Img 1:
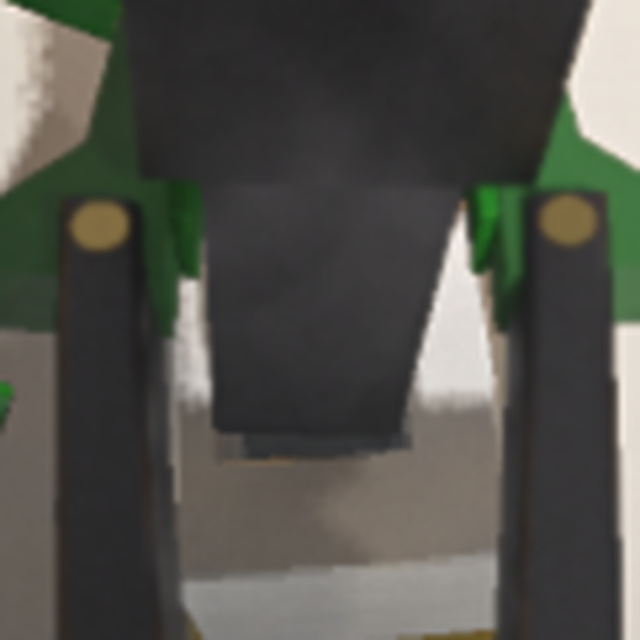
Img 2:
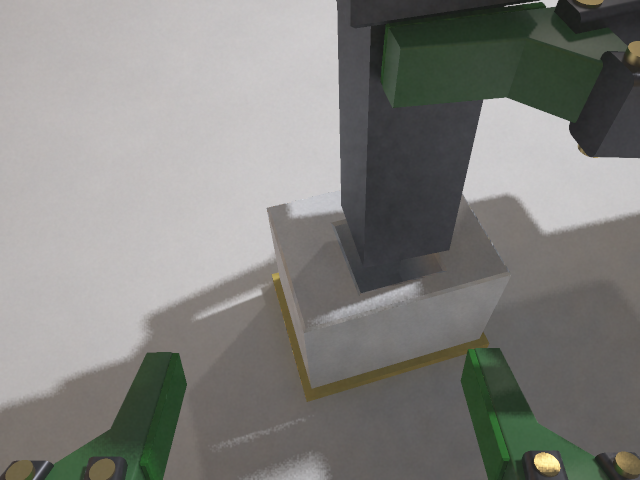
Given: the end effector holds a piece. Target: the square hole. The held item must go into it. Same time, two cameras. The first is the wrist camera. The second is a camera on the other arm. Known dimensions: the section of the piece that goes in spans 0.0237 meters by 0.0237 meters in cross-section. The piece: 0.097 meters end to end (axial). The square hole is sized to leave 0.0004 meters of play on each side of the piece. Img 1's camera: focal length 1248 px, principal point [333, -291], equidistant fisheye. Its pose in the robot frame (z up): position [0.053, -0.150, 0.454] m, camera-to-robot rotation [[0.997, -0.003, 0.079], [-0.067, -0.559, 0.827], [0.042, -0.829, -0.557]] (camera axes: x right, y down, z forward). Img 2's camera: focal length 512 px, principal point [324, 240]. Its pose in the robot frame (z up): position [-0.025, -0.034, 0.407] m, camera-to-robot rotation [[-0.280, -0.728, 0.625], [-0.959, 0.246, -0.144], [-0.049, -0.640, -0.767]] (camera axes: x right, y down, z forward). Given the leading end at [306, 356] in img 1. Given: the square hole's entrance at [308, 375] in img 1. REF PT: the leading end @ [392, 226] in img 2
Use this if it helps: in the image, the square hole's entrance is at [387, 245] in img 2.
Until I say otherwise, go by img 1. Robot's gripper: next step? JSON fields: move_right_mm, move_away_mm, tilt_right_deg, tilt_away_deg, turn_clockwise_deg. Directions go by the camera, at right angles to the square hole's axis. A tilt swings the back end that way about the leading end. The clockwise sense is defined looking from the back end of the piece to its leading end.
{"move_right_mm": 0.1, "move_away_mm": 1.1, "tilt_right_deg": -5, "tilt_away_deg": 1, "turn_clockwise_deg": -3}
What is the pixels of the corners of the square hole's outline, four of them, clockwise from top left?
[219, 306], [388, 295], [405, 446], [222, 458]
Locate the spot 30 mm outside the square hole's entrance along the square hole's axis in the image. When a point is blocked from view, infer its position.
[297, 272]
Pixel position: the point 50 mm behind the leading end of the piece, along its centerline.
[326, 148]
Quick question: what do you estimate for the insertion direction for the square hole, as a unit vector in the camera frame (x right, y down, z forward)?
[0.03, 0.83, 0.56]
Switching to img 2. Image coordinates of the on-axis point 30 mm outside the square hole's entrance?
[395, 175]
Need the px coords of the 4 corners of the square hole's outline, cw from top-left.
[334, 224], [410, 205], [443, 269], [360, 291]
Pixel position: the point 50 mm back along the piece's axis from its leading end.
[408, 62]
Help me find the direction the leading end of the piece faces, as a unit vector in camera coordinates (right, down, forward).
[0.04, 0.65, 0.76]
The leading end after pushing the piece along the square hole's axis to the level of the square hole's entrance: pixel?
[390, 245]
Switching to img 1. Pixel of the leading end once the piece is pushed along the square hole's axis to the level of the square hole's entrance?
[309, 382]
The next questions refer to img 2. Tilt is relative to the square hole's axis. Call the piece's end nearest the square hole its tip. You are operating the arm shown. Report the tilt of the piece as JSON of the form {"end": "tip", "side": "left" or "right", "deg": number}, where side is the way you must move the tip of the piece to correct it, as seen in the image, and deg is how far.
{"end": "tip", "side": "left", "deg": 1.5}
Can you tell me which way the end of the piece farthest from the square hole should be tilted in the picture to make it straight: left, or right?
Right
